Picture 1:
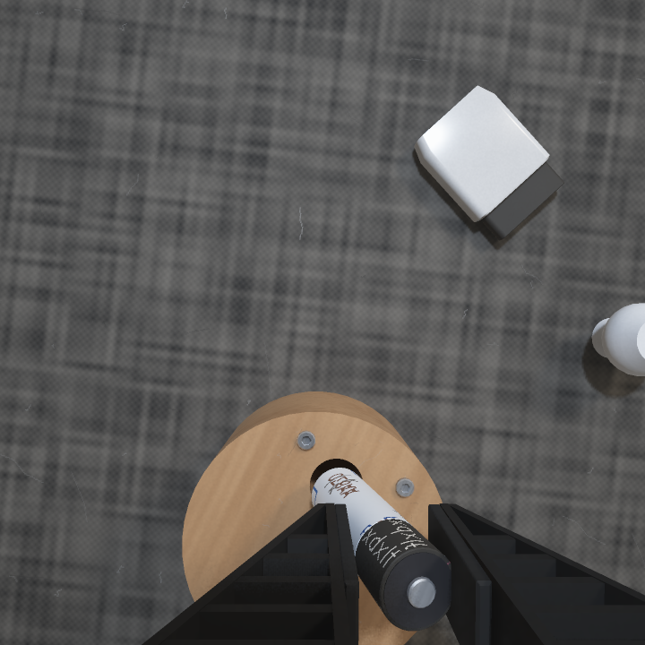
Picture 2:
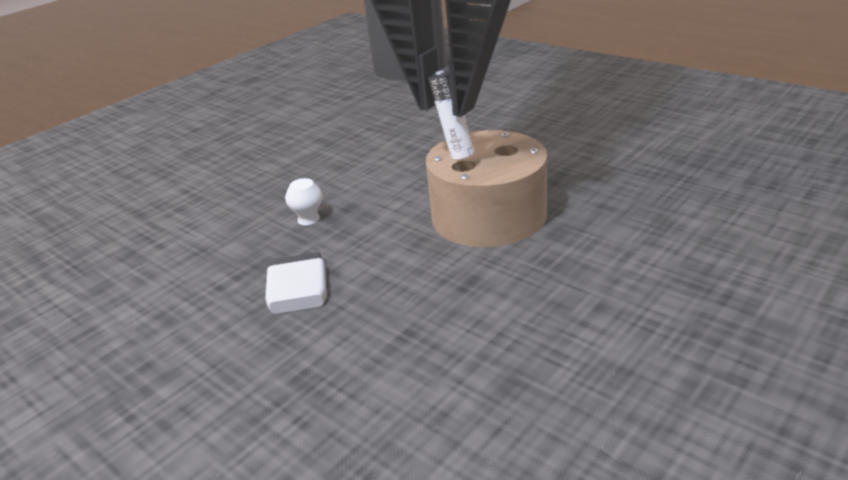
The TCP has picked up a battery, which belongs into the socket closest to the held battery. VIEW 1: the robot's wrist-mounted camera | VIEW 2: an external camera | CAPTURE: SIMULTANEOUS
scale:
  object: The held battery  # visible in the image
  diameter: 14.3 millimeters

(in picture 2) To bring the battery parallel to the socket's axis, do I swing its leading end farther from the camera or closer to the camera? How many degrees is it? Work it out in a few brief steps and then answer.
If it were straight, the battery would be seen about 63° from end-on
It's seen about 72° from end-on
Its tail end leans 72 - 63 = 9° farther from the camera, so its leading end points closer to the camera
Answer: 9 deg farther
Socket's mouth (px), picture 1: (336, 485)
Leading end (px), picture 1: (337, 494)
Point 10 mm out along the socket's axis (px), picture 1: (338, 497)
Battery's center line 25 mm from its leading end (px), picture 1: (369, 532)
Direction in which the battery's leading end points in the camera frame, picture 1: [-0.25, -0.01, 0.97]
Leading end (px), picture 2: (463, 154)
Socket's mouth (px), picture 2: (463, 166)
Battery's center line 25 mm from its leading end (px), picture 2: (451, 115)
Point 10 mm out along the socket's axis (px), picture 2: (462, 151)
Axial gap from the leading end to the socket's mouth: 7.6 mm
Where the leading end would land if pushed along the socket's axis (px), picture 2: (463, 165)
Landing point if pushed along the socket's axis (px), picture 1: (336, 485)
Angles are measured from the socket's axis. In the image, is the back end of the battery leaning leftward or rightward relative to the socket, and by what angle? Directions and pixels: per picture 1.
Rightward, 14°
